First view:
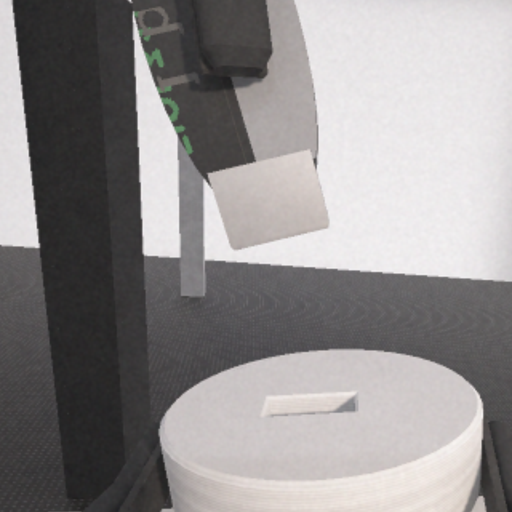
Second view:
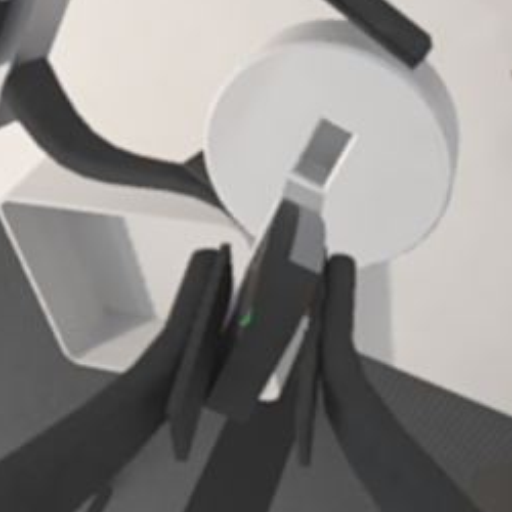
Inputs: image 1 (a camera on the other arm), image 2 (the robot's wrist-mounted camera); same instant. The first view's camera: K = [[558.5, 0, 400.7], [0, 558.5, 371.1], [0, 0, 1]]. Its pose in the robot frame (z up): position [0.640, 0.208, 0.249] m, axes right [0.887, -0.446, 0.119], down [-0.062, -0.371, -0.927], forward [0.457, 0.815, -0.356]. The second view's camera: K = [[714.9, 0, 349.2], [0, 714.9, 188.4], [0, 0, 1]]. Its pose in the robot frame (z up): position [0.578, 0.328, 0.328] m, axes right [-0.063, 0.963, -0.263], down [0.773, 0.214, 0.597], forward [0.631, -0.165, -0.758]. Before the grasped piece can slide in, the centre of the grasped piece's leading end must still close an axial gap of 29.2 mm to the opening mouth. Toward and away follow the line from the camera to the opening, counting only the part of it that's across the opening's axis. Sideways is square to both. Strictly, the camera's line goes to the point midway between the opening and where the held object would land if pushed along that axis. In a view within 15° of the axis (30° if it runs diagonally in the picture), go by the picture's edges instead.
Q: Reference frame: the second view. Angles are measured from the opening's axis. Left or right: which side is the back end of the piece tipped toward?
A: Right
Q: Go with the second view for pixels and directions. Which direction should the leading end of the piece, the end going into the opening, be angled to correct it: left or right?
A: right
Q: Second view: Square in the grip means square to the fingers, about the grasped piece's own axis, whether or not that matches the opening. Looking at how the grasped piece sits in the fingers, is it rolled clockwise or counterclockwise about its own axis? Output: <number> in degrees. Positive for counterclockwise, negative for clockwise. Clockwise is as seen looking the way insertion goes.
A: -25.0
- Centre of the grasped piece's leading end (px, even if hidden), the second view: [288, 219]
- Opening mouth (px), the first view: [310, 403]
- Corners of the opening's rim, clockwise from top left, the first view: [269, 397], [354, 392], [355, 410], [263, 415]
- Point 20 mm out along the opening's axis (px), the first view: [301, 293]
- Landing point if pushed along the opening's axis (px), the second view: [324, 146]
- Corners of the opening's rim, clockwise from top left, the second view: [322, 118], [354, 135], [323, 188], [293, 172]
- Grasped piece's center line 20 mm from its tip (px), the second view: [273, 273]
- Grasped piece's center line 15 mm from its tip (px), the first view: [255, 138]
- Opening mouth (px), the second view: [322, 154]
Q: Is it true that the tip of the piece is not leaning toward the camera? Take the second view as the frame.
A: Yes
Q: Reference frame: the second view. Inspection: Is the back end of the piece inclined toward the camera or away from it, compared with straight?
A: The back end is inclined 11.3° toward the camera.
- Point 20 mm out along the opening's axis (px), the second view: [299, 202]
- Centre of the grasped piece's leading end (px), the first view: [283, 238]
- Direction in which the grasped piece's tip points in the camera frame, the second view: [0.04, -0.39, 0.92]
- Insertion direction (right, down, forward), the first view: [0.02, 0.93, 0.36]
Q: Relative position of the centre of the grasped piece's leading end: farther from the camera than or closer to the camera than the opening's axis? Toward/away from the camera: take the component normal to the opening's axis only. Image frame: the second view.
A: Closer
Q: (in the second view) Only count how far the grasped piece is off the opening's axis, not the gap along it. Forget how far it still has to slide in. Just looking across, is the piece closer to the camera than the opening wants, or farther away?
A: closer
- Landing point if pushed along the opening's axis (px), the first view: [299, 405]
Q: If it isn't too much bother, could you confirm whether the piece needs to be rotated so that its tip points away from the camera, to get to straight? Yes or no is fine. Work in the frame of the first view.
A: Yes
